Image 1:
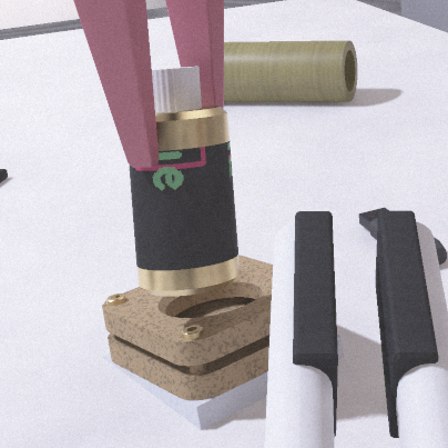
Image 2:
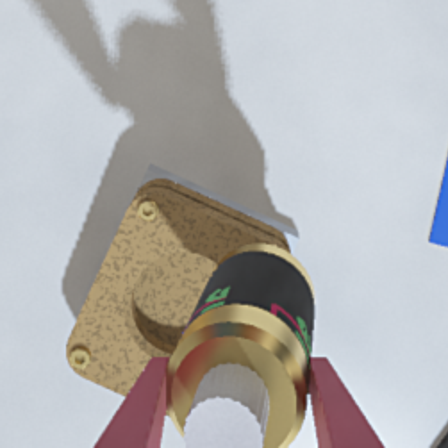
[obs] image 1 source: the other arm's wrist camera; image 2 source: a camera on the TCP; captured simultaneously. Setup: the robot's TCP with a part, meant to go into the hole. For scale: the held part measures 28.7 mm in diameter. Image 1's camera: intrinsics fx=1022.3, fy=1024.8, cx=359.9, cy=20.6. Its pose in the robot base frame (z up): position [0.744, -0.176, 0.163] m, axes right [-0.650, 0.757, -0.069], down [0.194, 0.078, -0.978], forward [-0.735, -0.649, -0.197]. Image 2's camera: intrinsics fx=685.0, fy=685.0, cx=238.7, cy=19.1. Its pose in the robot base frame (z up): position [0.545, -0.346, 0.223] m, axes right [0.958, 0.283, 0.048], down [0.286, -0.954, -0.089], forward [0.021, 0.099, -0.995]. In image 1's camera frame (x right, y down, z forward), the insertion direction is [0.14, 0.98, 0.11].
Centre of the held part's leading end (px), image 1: (190, 285)
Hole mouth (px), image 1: (213, 294)
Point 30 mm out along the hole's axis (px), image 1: (197, 201)
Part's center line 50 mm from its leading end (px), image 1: (176, 109)
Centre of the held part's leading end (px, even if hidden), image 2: (261, 294)
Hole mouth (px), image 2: (182, 306)
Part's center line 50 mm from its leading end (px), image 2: (233, 399)
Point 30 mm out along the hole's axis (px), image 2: (172, 361)
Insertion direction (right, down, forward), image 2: [0.00, -0.02, 1.00]
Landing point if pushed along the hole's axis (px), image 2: (260, 276)
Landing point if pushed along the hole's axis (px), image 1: (197, 326)

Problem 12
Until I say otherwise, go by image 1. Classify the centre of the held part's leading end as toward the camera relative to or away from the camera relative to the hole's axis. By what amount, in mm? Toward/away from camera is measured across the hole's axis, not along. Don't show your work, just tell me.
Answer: Toward, 23 mm

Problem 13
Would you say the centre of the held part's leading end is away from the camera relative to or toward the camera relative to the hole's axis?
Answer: Toward

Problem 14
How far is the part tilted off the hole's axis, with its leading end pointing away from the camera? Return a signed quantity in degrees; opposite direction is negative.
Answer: -7

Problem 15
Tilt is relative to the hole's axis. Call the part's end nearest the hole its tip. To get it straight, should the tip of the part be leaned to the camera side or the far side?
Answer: Lean it 7° to the far side.

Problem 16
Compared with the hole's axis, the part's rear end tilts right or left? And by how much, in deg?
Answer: Right, 5°

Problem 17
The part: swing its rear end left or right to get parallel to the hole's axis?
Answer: Left
